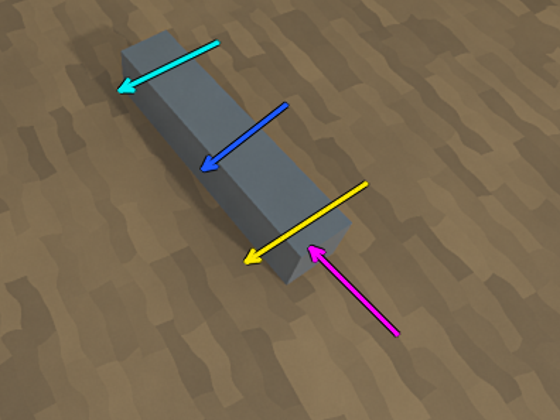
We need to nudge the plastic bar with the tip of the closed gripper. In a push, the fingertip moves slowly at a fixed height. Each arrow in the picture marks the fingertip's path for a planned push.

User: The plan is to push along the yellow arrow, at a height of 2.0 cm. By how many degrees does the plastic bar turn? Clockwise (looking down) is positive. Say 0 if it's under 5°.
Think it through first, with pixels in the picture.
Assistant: The push goes from (365, 183) to (246, 261).
In the picture, it goes mostly left.
The center of mass is at (221, 146). Projected to the push's height, it's at (221, 141).
The push's line passes below the center of mass.
Pushing left, below the center of mass, turns it clockwise.
Answer: 30
